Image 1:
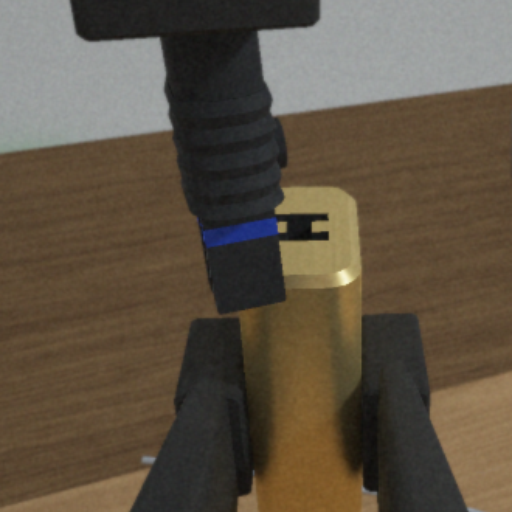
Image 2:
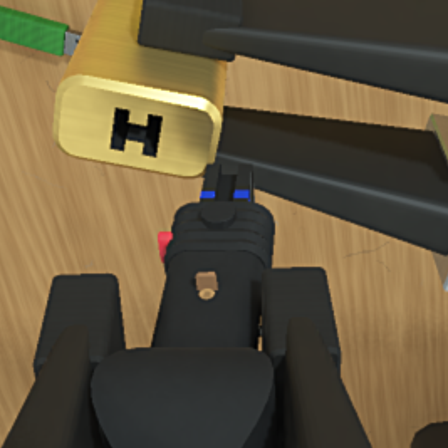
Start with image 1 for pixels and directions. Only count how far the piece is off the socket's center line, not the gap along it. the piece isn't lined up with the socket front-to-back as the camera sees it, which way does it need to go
back, away from the camera
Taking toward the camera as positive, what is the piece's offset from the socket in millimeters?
15.9 mm
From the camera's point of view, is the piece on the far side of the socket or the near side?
The near side
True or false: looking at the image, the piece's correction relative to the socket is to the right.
True
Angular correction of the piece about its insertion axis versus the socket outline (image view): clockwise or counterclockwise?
clockwise
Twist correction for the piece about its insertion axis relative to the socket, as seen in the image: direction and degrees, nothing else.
clockwise 15°
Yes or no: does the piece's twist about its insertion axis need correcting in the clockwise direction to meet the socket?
Yes
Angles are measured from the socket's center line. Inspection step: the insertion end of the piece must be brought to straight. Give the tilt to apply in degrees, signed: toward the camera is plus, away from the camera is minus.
-3°
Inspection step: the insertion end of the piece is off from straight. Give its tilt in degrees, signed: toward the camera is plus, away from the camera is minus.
3°
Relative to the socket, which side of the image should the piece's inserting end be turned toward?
Left
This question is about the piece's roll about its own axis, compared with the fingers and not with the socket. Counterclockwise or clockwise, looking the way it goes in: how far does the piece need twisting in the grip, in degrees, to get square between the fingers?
clockwise, 3 degrees
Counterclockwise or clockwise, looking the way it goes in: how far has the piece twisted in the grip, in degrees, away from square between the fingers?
counterclockwise, 3 degrees
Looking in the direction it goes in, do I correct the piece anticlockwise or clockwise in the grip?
clockwise
